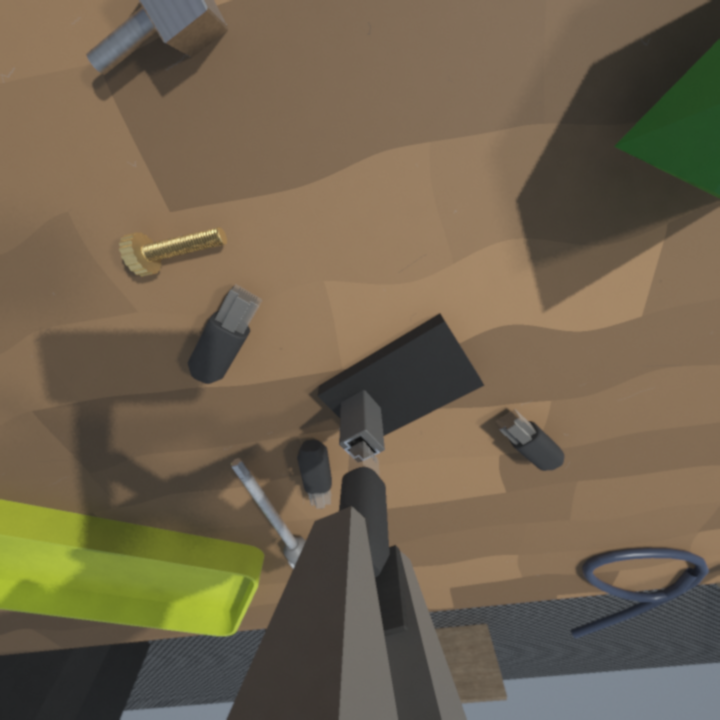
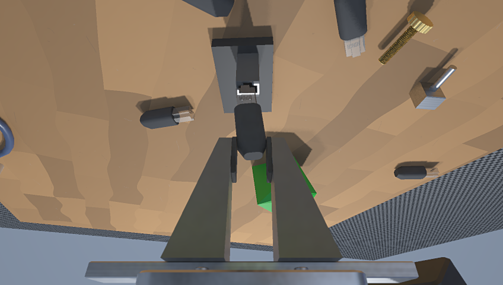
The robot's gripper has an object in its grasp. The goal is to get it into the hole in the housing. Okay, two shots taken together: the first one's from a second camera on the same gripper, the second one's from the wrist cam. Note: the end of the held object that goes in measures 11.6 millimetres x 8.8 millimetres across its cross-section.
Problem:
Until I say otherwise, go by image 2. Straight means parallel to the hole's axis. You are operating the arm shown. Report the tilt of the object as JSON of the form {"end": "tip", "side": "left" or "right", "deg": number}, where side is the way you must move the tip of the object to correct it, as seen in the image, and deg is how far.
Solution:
{"end": "tip", "side": "right", "deg": 6}
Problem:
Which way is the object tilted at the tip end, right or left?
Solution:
Left
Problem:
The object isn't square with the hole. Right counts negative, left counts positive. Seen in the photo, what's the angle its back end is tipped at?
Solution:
-6°
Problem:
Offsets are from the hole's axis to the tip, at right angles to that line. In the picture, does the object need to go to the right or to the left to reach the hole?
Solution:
It needs to go to the right.
